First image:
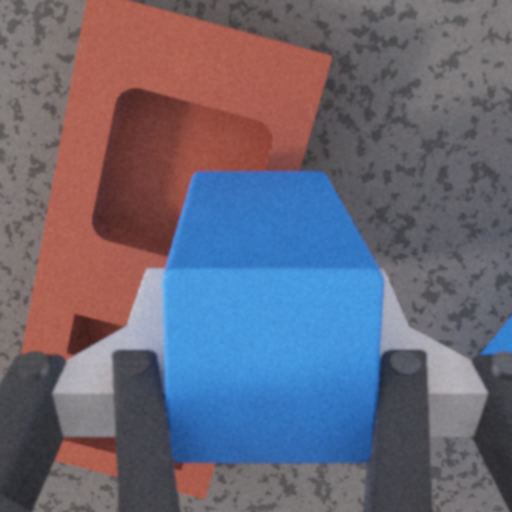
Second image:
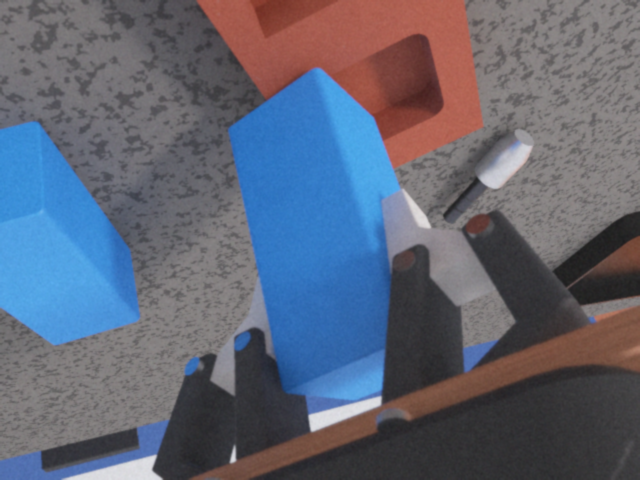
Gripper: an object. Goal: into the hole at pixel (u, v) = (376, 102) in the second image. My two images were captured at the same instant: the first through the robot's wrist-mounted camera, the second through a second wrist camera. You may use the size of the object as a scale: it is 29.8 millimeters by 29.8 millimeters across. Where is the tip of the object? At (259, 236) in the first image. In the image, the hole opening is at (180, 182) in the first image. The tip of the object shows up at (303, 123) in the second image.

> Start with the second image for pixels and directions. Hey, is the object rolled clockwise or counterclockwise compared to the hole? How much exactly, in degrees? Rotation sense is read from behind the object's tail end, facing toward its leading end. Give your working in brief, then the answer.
Across its leading end, its midline runs from (262, 150) to (347, 94)
Matched to the hole, that would run from (255, 144) to (352, 102)
So it's rolled about 15° counterclockwise
Answer: 15 deg counterclockwise

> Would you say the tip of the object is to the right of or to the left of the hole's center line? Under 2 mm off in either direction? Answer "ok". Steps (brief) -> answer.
Leading end at (303, 123), hole at (376, 102)
Gap along the axis ≈ 1.2 mm
Pushed straight in, it lands at (302, 120)
Its miss has a component of 76.0 px left
Scale that way ≈ 3.68 px/mm
Offset = 76.0 / 3.68 = 20.7 mm
Answer: left

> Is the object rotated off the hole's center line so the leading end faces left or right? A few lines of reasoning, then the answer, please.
Leading end at (303, 123)
50 mm back along its center line: (352, 290)
If it were straight, that would be at (363, 285)
The difference has a component of 12.7 px left
At about 4.38 px/mm, that's 12.7 / 4.38 = 2.9 mm
Its tail end leans asin(2.9 / 50) = 3° that way, so its leading end points right
Answer: right

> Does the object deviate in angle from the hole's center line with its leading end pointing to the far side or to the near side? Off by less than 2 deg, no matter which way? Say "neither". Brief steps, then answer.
Leading end at (303, 123)
50 mm back along its center line: (352, 290)
If it were straight, that would be at (363, 285)
The difference has a component of 0.3 px to the far side
At about 1.74 px/mm, that's 0.3 / 1.74 = 0.2 mm
Its tail end leans asin(0.2 / 50) = 0° that way
Answer: neither
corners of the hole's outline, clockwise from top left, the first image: (119, 82), (277, 125), (236, 275), (88, 235)
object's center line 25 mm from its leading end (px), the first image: (262, 270)
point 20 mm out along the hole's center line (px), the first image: (167, 201)
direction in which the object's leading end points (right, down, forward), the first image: [0.00, -0.32, 0.95]
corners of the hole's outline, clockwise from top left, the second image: (295, 92), (425, 27), (446, 110), (338, 162)
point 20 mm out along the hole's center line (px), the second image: (403, 157)
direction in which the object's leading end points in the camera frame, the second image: [-0.24, -0.85, 0.48]
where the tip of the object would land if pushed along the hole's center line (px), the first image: (259, 234)

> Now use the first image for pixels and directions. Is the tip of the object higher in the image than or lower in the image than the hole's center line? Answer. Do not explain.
lower

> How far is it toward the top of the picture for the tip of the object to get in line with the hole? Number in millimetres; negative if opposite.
11.9
